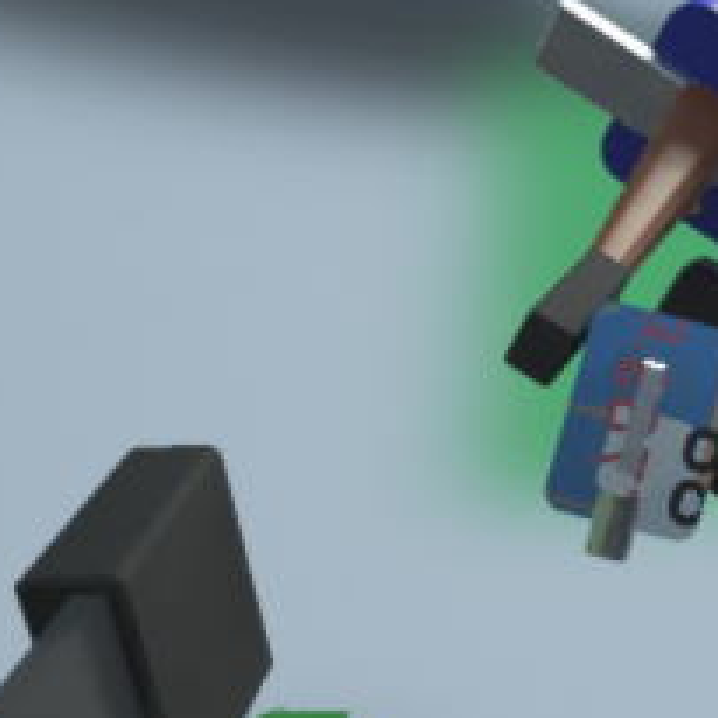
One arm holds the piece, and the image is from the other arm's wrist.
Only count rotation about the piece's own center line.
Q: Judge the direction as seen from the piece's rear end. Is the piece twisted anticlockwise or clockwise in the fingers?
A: Clockwise
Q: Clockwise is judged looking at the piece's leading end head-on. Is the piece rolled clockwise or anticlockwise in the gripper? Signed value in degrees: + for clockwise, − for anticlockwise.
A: -17.3
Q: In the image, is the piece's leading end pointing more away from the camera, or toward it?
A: Toward
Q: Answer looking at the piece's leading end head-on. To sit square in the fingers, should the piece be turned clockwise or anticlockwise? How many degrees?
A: Clockwise, 17.3 deg
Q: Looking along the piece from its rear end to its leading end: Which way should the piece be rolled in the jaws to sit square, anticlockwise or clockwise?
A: Anticlockwise
